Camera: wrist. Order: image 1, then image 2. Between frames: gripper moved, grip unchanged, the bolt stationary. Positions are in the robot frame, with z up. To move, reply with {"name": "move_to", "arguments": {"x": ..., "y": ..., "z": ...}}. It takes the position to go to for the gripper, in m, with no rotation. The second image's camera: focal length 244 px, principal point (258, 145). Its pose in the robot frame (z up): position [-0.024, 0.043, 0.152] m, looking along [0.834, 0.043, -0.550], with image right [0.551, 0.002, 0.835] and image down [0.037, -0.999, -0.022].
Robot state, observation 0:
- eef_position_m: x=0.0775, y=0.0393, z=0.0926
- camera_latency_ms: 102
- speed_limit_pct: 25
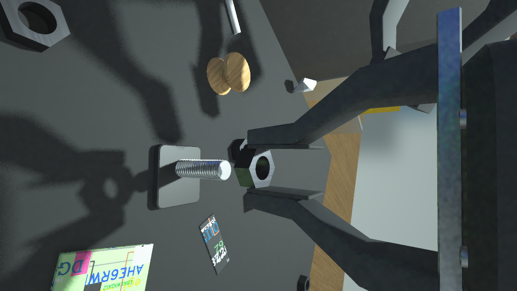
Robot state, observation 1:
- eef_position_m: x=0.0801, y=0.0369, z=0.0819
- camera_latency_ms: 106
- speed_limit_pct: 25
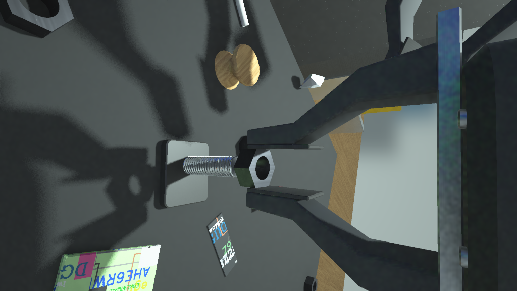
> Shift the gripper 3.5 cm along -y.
{"name": "move_to", "arguments": {"x": 0.0801, "y": 0.0019, "z": 0.0819}}
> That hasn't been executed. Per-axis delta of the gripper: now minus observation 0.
x=0.0026, y=-0.0024, z=-0.0107
